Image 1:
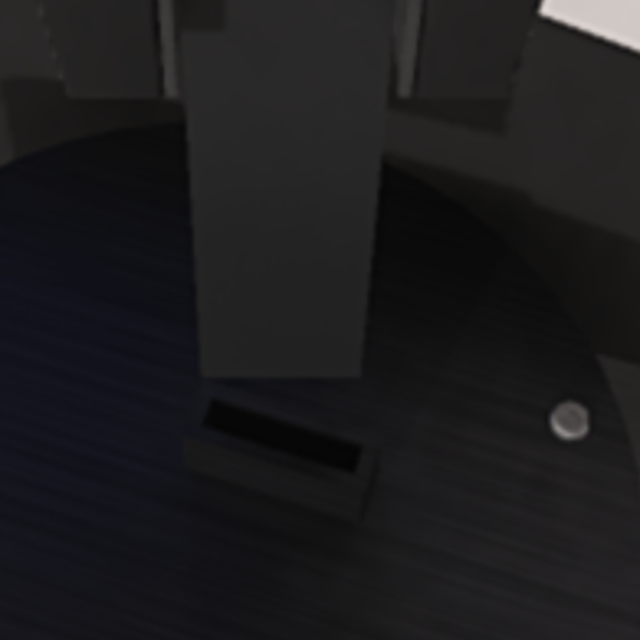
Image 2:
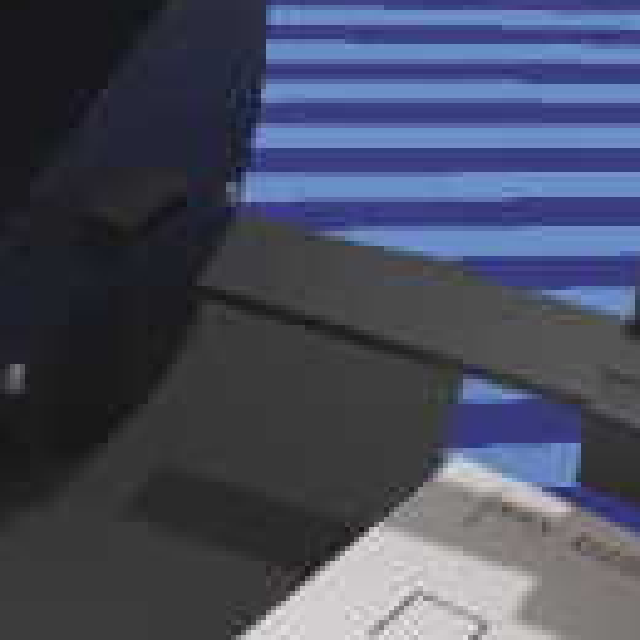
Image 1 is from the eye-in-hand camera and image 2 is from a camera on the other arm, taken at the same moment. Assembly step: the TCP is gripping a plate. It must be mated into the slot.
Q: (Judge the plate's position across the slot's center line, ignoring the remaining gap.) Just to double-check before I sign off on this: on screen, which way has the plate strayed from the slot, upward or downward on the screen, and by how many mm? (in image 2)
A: Downward, 2.8 mm

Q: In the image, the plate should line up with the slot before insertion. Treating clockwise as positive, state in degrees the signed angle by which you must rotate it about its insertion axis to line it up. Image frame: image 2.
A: +18.5°

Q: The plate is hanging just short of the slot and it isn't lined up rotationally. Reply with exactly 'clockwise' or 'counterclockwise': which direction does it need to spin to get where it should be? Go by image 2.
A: clockwise

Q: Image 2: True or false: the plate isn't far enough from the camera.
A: False

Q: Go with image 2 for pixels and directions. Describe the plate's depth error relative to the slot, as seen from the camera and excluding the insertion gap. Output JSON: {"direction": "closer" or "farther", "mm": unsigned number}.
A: {"direction": "farther", "mm": 3.3}

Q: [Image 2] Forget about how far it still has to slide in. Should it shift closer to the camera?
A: Yes
